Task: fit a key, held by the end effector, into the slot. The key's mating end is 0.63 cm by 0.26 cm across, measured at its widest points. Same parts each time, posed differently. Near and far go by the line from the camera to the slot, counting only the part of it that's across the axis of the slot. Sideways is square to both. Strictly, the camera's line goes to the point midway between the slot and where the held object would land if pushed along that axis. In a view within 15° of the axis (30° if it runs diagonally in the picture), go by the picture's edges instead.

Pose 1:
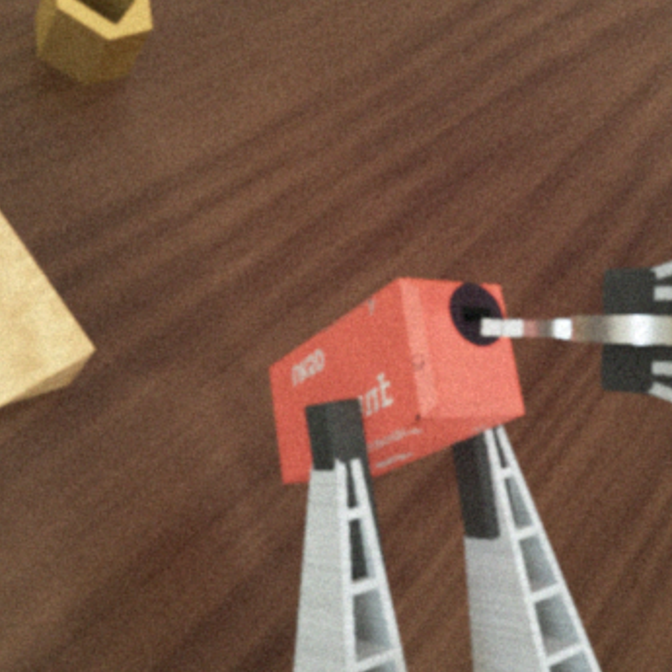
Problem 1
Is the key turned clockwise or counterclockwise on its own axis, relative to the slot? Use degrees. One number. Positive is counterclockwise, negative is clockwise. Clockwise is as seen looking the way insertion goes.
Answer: 0
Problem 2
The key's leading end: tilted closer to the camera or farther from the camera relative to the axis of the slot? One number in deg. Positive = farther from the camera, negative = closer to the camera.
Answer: 9
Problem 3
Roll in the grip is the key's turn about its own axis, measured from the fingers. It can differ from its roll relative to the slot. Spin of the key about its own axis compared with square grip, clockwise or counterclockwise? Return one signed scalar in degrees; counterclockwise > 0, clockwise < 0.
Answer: 0
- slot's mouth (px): (477, 314)
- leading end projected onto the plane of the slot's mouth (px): (477, 332)

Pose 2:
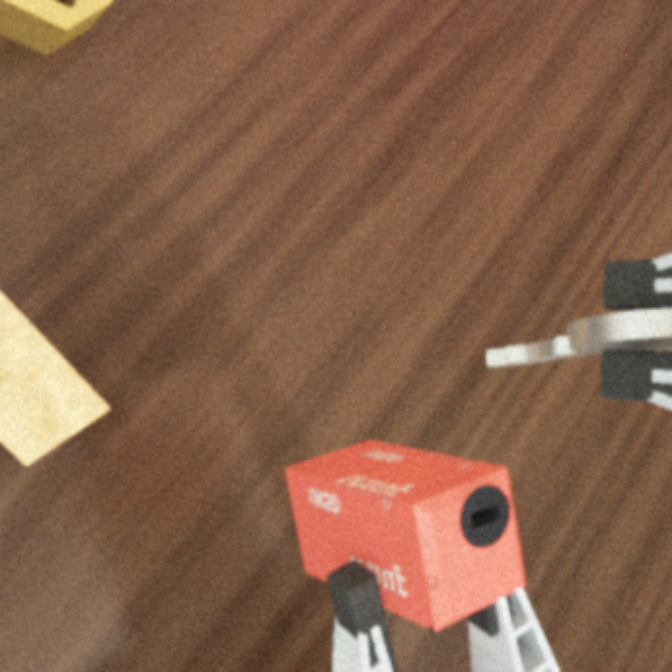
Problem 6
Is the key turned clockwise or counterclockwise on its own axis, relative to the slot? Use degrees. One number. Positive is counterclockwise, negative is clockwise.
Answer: -14
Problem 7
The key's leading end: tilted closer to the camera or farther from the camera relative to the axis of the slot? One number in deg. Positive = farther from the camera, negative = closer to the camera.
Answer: 3
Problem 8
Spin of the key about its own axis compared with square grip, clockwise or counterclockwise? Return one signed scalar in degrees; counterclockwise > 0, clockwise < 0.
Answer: 0
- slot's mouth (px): (485, 516)
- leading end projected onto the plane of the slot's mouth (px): (454, 357)
